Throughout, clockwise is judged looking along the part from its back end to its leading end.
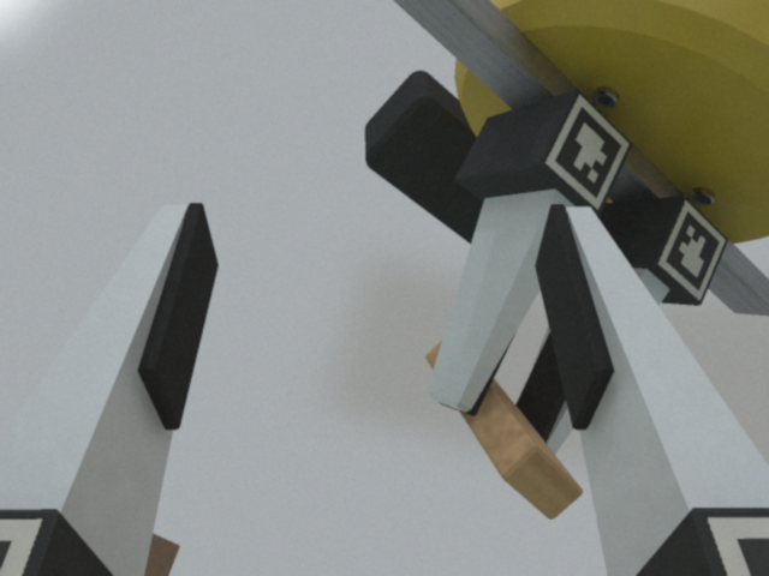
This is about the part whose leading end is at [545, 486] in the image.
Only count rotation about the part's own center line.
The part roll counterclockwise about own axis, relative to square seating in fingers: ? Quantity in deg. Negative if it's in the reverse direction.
9.5
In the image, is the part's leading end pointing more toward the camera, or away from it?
toward
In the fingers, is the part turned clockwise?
no
